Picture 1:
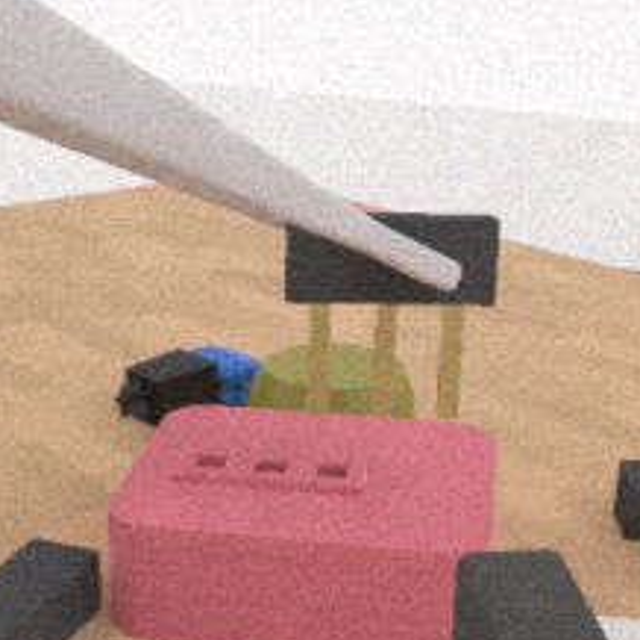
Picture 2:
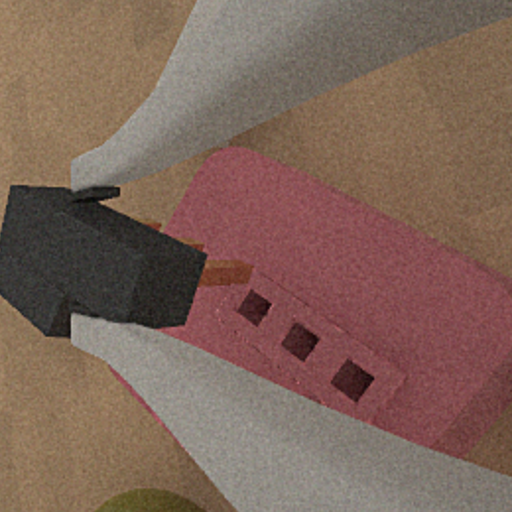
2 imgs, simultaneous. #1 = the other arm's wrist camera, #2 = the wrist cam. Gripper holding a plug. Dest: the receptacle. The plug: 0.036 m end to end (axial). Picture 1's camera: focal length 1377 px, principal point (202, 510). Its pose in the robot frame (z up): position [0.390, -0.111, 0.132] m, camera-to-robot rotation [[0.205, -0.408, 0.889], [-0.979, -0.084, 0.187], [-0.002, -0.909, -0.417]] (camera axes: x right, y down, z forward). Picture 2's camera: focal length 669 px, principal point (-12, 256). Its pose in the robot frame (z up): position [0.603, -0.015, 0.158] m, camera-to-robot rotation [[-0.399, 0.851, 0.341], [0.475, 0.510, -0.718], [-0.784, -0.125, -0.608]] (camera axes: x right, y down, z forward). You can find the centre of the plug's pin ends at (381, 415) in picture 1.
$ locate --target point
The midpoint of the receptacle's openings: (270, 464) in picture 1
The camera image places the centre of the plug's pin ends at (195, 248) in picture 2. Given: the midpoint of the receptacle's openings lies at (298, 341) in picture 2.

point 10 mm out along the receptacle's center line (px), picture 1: (271, 417)
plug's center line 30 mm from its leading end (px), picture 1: (389, 250)
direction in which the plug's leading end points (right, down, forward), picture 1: [-0.01, 0.96, 0.27]
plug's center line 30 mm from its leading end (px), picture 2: (87, 250)
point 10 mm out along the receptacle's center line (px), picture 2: (271, 339)
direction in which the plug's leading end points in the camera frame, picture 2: [0.83, -0.02, 0.56]
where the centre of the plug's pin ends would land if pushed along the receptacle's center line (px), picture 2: (235, 257)
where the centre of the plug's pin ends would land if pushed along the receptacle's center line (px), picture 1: (377, 487)

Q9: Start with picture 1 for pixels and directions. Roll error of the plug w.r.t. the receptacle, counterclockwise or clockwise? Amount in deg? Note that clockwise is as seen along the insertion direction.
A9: counterclockwise, 9°

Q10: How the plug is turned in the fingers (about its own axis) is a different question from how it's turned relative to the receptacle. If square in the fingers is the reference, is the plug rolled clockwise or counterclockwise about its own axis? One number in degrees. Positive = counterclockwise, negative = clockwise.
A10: -22

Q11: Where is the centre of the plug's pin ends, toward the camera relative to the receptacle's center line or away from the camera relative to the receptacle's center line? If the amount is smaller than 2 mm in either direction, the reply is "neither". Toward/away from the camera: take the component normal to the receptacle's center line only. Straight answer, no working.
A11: toward

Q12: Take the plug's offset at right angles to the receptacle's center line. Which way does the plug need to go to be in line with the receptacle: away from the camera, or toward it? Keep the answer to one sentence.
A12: It needs to go away from the camera.

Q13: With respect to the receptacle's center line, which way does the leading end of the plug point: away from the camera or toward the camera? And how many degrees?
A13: toward, 9°

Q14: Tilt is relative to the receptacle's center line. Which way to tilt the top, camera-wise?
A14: Toward the camera.
